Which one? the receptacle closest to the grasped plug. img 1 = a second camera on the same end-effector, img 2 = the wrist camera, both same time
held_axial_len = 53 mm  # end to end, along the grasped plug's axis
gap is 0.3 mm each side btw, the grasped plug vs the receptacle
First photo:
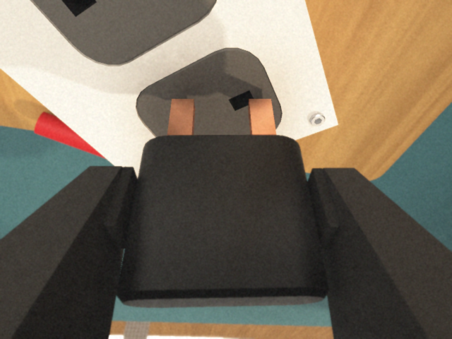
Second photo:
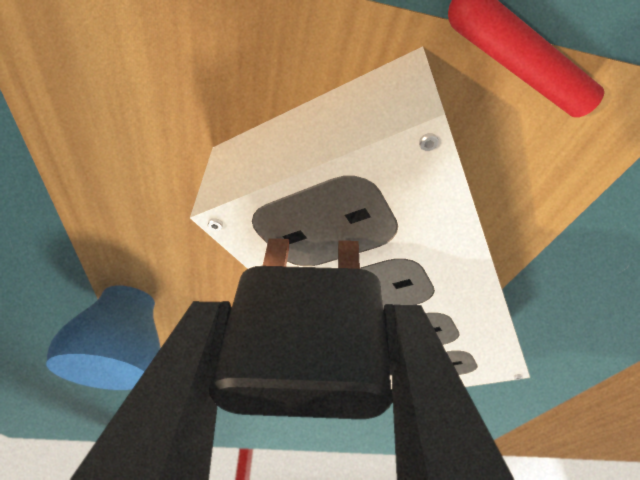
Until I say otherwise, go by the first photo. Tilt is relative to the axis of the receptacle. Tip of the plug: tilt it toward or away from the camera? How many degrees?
Away, 10°
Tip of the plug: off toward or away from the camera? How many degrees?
Toward, 10°
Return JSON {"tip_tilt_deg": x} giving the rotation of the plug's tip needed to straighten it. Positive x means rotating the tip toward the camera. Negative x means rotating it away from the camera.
{"tip_tilt_deg": -10}
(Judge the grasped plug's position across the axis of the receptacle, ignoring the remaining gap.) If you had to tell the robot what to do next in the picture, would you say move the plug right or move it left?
I'd say move it left.
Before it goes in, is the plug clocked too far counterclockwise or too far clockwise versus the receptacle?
clockwise
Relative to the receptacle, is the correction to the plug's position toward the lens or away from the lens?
Away from the lens
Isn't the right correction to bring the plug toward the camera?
No
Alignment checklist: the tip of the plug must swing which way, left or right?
right
